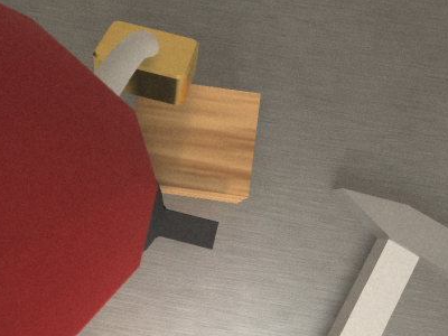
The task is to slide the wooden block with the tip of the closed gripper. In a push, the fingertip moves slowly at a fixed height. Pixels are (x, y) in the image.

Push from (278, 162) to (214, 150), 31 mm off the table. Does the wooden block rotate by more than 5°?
No

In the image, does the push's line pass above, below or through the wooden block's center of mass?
Through it

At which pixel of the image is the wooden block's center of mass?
(193, 147)

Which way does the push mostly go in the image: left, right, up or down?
left
